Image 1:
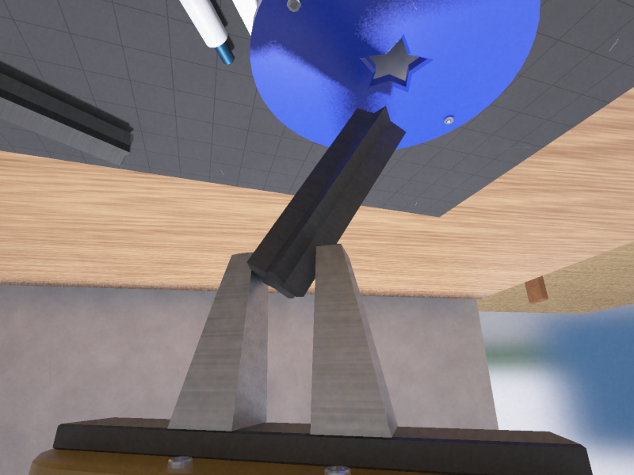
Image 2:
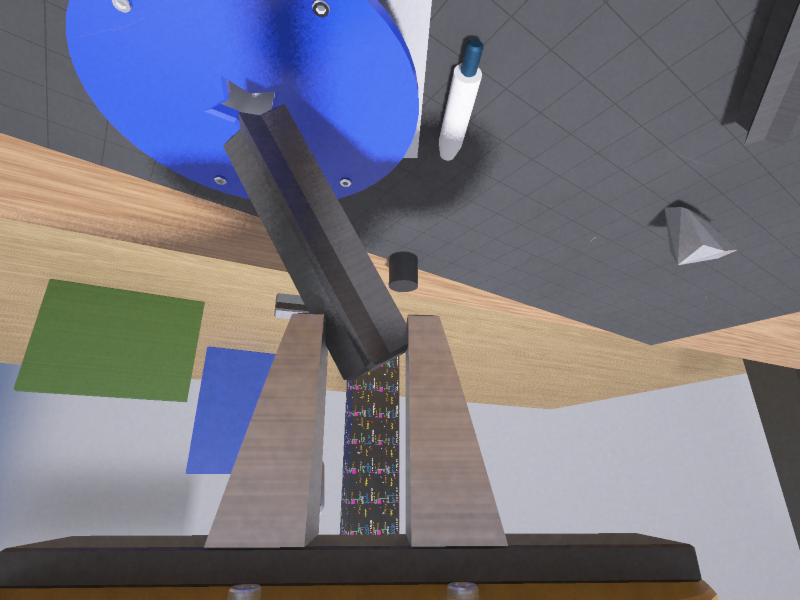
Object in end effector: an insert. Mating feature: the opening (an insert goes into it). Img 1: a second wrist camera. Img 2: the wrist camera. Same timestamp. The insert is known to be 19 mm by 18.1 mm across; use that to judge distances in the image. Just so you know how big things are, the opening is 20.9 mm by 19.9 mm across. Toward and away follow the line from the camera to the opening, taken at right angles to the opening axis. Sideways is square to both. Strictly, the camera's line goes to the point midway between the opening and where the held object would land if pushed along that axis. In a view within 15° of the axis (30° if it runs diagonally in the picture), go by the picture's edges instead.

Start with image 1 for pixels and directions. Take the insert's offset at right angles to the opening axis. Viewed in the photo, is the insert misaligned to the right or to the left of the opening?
Left
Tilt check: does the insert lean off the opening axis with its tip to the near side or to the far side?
far side
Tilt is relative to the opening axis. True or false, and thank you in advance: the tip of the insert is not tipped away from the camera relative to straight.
False
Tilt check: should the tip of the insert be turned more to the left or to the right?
left
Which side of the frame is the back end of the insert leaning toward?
Left
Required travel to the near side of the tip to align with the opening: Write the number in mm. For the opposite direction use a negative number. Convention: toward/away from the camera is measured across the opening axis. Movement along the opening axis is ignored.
9.5
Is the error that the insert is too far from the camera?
Yes
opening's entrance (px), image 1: (394, 68)
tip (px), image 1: (381, 124)
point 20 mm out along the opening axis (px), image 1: (399, 115)
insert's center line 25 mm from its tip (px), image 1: (346, 175)
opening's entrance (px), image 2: (249, 112)
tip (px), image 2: (257, 127)
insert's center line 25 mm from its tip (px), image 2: (301, 208)
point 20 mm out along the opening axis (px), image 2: (240, 168)
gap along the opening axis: 14.3 mm
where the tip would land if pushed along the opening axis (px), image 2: (264, 86)
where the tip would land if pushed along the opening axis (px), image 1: (378, 92)
